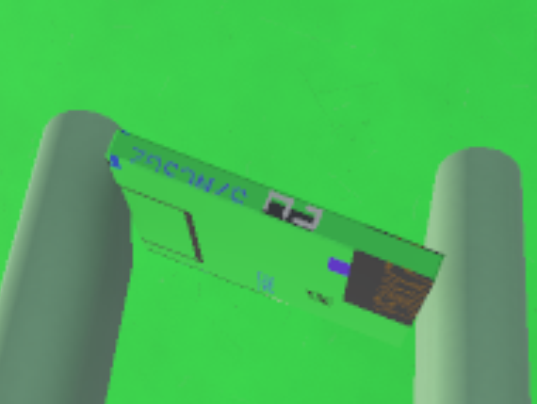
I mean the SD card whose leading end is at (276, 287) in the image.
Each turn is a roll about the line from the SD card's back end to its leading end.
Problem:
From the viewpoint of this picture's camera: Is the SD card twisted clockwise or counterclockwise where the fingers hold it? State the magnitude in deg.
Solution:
16° clockwise
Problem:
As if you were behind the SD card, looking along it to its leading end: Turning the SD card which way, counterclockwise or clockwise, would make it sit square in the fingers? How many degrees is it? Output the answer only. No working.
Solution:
16° counterclockwise
